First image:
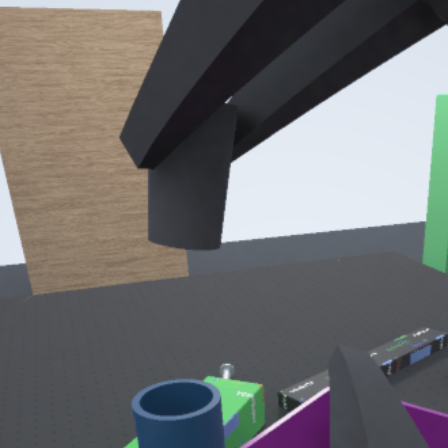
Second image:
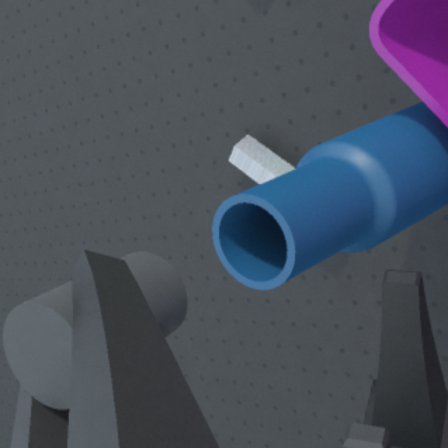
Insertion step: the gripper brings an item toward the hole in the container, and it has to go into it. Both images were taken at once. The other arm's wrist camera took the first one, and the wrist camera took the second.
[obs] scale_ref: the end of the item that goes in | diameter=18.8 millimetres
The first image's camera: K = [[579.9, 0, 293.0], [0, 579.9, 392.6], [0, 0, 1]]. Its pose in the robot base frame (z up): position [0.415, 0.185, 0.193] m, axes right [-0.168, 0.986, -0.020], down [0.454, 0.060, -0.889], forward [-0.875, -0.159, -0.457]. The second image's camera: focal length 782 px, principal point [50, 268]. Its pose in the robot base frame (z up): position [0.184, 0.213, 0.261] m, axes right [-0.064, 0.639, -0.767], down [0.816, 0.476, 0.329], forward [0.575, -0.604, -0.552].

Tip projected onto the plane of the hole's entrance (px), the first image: [200, 390]
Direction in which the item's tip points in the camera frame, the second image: [0.66, -0.32, 0.68]
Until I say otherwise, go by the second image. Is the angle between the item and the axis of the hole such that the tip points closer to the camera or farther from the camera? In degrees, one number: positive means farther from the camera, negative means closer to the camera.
9
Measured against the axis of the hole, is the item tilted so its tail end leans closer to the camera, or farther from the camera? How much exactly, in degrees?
Closer, 9 degrees
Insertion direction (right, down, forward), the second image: [0.77, -0.33, 0.55]
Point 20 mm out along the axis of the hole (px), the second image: [195, 270]
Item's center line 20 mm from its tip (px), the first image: [190, 155]
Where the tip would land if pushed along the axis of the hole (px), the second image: [273, 231]
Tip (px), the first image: [184, 242]
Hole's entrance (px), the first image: [176, 398]
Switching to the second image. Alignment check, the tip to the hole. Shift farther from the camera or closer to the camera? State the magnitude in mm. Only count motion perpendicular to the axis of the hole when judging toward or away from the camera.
Farther, 7 mm
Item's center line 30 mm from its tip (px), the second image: [51, 352]
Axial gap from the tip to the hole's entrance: 41 mm
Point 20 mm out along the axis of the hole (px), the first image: [167, 329]
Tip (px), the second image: [149, 293]
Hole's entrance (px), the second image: [251, 242]
